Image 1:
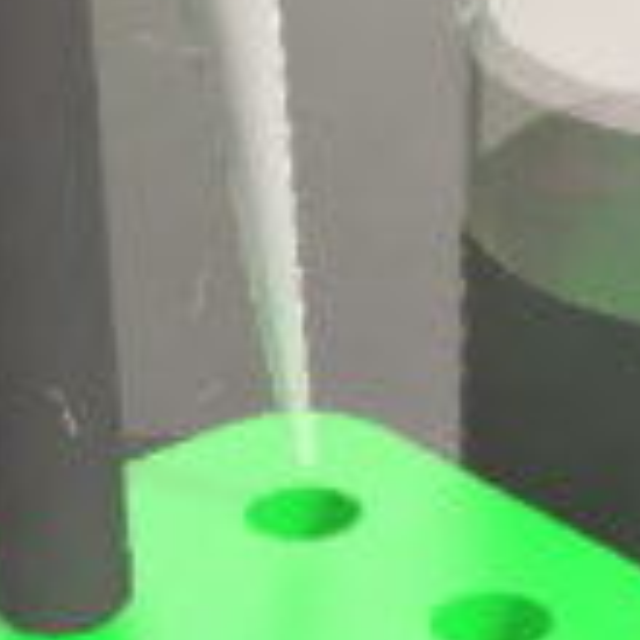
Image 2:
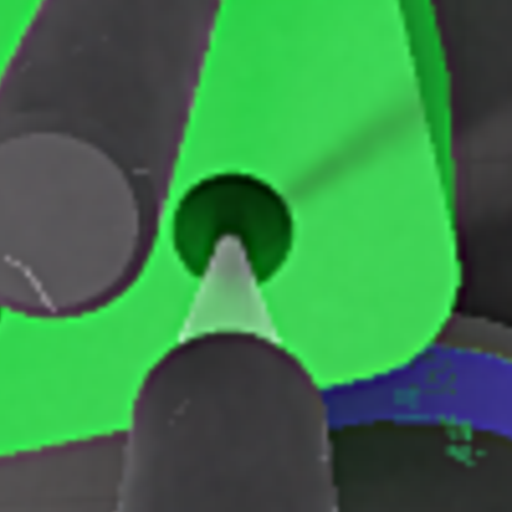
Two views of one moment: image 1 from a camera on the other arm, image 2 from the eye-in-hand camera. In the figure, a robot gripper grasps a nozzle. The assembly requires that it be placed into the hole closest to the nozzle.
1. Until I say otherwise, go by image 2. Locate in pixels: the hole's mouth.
[232, 231]
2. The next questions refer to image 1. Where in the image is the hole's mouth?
[303, 513]
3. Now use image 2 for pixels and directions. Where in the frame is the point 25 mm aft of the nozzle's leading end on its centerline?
[229, 319]
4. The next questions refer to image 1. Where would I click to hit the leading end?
[302, 461]
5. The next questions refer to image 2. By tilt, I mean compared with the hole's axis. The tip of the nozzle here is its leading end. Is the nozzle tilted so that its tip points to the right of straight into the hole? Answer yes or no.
no
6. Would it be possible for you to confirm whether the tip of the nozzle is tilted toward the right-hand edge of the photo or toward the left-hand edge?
It is tilted toward the left-hand edge.
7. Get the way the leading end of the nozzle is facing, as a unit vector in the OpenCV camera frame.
[0.01, -0.19, 0.98]
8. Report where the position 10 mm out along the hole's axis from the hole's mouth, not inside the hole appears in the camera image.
[225, 269]
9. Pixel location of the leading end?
[229, 248]
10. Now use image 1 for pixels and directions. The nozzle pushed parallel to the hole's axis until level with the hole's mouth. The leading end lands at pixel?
[303, 513]
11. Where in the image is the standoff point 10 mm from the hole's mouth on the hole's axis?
[299, 394]
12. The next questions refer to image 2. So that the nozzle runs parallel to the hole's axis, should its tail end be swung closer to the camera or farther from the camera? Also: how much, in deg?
6 degrees farther
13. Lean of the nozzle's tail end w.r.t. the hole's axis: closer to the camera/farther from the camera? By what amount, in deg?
6 degrees closer
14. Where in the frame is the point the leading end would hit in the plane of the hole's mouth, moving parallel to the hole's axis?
[232, 231]
